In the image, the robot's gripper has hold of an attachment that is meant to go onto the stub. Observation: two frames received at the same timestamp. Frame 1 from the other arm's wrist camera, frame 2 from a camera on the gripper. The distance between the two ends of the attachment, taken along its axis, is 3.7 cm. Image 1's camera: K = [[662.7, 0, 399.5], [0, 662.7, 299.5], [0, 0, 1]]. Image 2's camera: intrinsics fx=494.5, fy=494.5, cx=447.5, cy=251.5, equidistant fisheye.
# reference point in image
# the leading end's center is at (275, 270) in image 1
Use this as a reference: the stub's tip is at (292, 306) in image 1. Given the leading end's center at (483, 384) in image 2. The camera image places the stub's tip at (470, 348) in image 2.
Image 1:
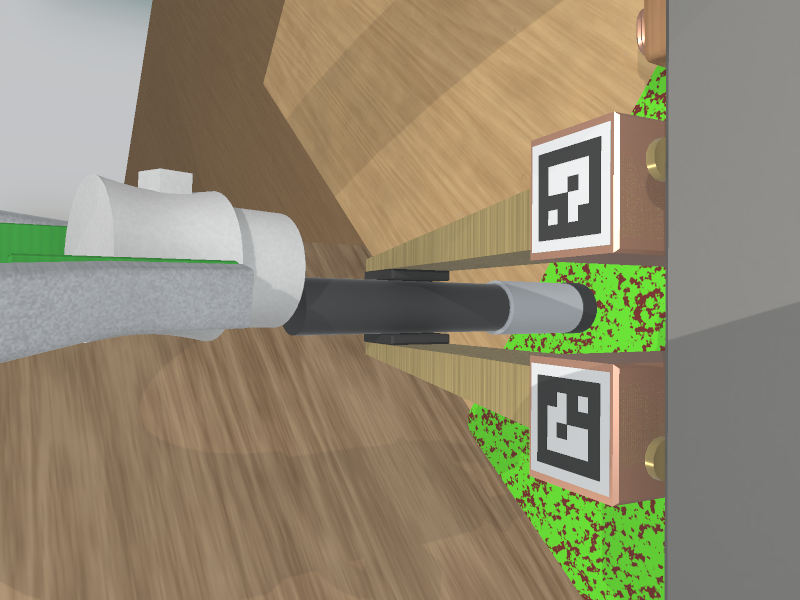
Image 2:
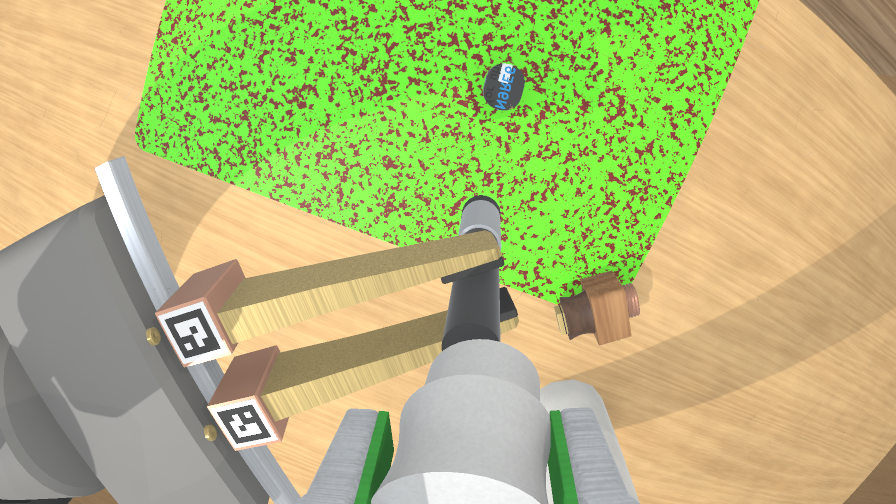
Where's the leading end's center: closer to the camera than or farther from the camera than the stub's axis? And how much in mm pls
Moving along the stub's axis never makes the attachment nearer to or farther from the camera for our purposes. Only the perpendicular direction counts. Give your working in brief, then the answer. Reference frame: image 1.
Image 1: leading end at (275, 270), stub at (292, 306)
Image 2: leading end at (483, 384), stub at (470, 348)
Let g be the gap along the axis, d the offset away from image 1's camera, and s the offset downward in image 1
s ≈ -7.4 mm
In image 1 it looks 3.6 mm out along the axis: 0.89 g + 0.46 d + 0.01 s = 3.6
In image 2 it looks 3.3 mm across the axis (right is positive): 0.95 d - 0.3 s = 3.3
Solving: g = 3.5 mm, d = 1.1 mm
So: 1.1 mm farther
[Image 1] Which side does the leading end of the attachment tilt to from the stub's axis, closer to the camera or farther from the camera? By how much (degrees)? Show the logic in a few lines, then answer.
Leading end at (275, 270)
10 mm back along its center line: (231, 267)
If it were straight, that would be at (229, 268)
The difference has a component of 1.5 px closer to the camera
At about 1.93 px/mm, that's 1.5 / 1.93 = 0.8 mm
Its back end leans asin(0.8 / 10) = 5° that way, so its leading end points farther from the camera
So: 5° farther
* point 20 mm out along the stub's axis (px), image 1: (199, 305)
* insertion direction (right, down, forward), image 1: [0.81, 0.01, 0.59]
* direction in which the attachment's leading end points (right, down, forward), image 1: [0.76, 0.03, 0.65]
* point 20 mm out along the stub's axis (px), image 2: (465, 409)
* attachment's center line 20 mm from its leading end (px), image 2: (472, 453)
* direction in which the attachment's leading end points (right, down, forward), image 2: [0.15, -0.41, 0.90]
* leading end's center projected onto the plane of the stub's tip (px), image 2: (484, 374)
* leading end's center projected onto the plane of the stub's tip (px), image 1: (290, 271)
